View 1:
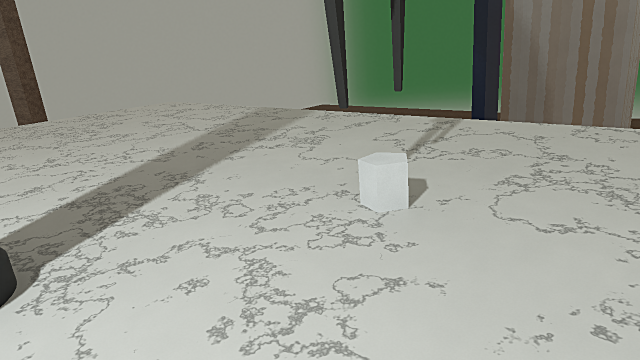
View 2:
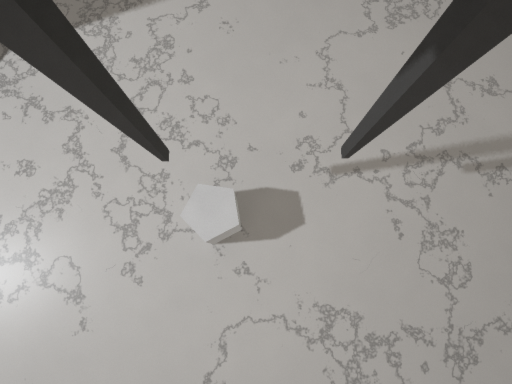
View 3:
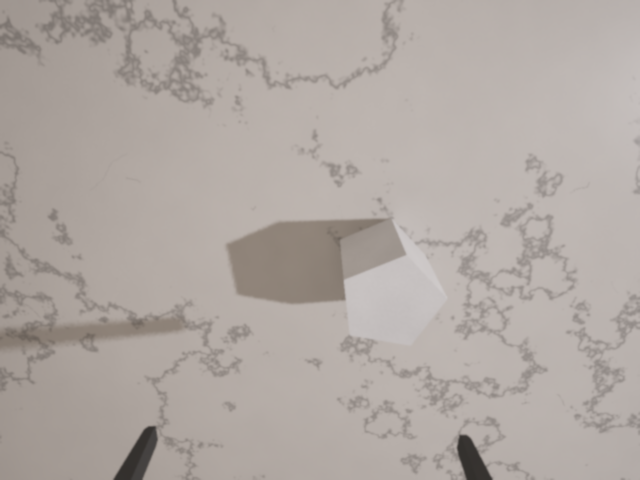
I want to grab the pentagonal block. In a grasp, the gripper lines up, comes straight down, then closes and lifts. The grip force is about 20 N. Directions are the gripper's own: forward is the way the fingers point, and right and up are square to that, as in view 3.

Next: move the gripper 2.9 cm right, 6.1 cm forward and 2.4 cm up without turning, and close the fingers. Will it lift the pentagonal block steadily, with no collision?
Yes

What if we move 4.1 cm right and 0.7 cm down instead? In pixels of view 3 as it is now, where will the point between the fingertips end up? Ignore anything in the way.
(448, 460)
